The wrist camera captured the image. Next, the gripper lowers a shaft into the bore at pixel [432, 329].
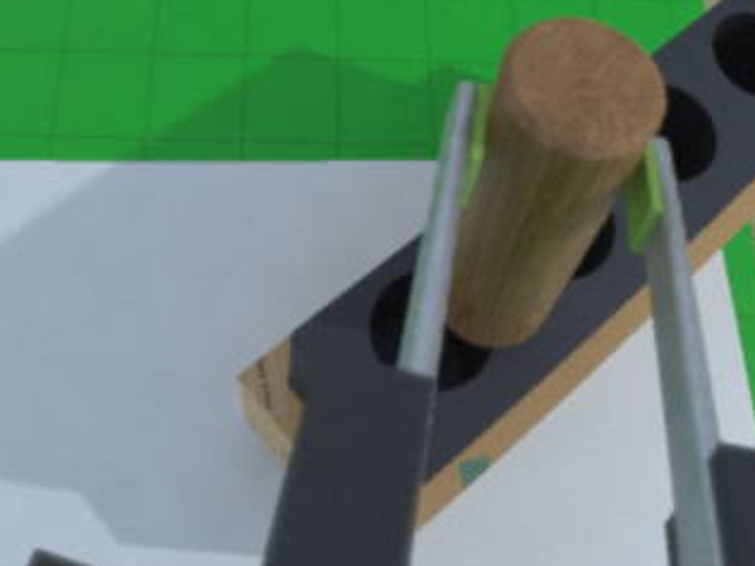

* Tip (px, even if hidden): (490, 294)
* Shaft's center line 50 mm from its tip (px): (528, 209)
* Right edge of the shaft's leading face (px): (540, 298)
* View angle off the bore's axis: 17 degrees
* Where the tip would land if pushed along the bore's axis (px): (488, 298)
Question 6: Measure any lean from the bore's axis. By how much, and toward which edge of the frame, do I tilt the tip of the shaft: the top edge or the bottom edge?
6° toward the top edge
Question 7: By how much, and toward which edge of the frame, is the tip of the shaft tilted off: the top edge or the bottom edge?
6° toward the bottom edge
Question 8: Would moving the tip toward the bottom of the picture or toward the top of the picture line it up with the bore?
Down
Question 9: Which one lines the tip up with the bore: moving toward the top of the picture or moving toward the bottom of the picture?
Down
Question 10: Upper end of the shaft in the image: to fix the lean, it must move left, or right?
right
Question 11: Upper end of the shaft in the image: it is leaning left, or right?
left
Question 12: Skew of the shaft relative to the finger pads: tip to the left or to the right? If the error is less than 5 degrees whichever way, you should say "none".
none
